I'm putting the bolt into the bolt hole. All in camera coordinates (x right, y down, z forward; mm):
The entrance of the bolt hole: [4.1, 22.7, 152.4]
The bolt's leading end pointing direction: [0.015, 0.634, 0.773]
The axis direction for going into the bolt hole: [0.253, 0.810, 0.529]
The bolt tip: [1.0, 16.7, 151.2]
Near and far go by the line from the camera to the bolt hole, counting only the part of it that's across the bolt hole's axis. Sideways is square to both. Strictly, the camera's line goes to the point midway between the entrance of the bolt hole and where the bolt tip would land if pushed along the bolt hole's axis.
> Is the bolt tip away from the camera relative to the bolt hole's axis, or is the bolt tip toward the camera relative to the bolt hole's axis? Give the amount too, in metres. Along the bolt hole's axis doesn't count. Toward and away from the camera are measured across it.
Away, 0.0026 m

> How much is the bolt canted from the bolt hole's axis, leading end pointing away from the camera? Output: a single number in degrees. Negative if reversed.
20.1

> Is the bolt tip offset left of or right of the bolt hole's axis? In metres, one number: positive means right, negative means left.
-0.0010

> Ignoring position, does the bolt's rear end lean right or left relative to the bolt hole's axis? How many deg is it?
Right, 9.5°
